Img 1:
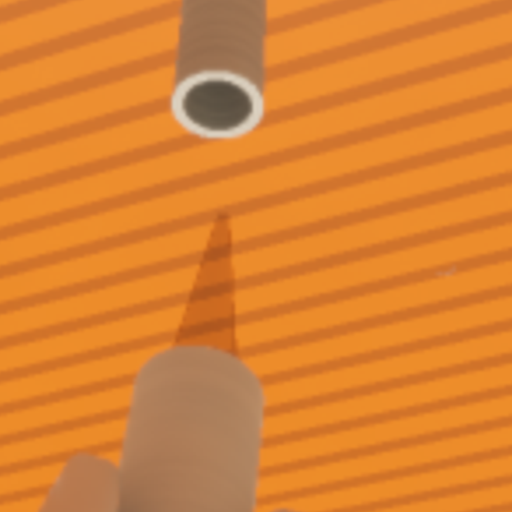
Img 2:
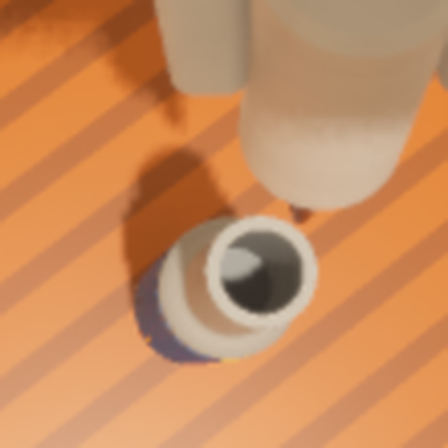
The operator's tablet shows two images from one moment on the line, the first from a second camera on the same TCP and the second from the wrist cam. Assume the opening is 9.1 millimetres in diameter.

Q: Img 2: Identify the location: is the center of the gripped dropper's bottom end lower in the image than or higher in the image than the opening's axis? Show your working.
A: Tip at [300, 216], opening at [261, 272]
Gap along the axis ≈ 21.8 mm
Pushed straight in, it lands at [269, 236]
Its miss has a component of 35.7 px toward the top of the picture
Scale that way ≈ 9.41 px/mm
Offset = 35.7 / 9.41 = 3.8 mm
Answer: higher

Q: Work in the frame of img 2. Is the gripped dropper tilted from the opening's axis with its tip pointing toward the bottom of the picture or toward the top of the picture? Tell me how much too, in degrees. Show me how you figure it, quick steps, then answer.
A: Tip at [300, 216]
50 mm back along its center line: [344, 31]
If it were straight, that would be at [411, 145]
The difference has a component of 115.4 px toward the top of the picture
At about 14.71 px/mm, that's 115.4 / 14.71 = 7.8 mm
Its tail end leans asin(7.8 / 50) = 9° that way, so its tip points toward the bottom of the picture
Answer: down, 9°
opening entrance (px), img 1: [217, 105]
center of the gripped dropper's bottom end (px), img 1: [223, 218]
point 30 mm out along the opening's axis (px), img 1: [205, 295]
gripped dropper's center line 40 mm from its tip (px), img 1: [184, 496]
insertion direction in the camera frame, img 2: [-0.09, 0.14, 0.99]
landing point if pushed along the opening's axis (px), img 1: [230, 86]
